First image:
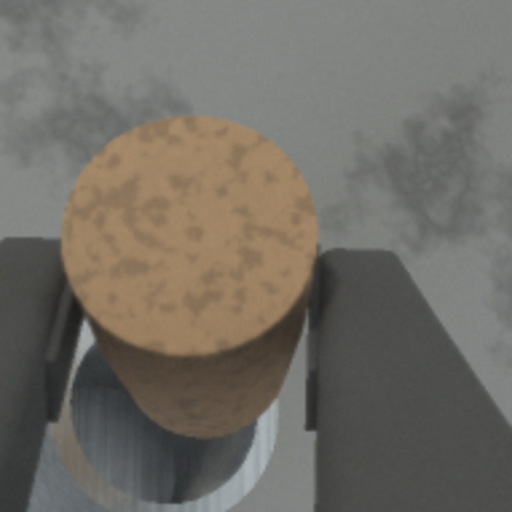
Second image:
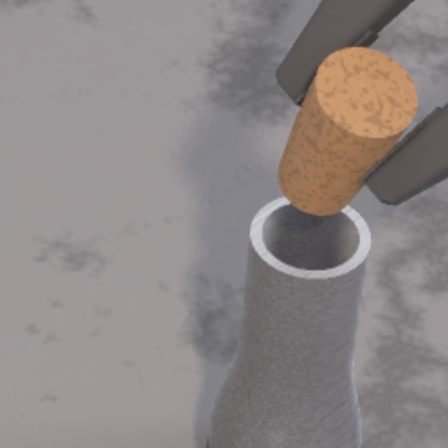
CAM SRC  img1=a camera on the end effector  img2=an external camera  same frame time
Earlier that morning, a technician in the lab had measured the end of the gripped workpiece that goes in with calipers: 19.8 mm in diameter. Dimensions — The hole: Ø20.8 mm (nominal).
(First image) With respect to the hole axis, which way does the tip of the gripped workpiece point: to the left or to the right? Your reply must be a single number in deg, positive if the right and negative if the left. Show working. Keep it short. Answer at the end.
Tip at x=205, y=356
30 mm back along its center line: x=191, y=248
If it were straight, that would be at x=304, y=268
The difference has a component of 108.3 px to the left
At about 11.42 px/mm, that's 108.3 / 11.42 = 9.5 mm
Its rear end leans asin(9.5 / 30) = 18° that way, so its tip points to the right
Answer: 18
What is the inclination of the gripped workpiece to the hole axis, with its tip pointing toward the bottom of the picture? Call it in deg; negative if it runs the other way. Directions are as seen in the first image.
2
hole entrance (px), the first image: x=165, y=407
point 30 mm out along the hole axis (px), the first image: x=249, y=334
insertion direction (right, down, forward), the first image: [-0.34, 0.33, 0.88]
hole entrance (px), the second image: x=310, y=235
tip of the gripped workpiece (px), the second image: x=315, y=181
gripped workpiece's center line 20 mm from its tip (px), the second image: x=345, y=129
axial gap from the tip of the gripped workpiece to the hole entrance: 16.7 mm
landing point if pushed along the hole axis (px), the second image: x=308, y=239
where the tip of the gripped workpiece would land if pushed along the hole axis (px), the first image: x=162, y=395
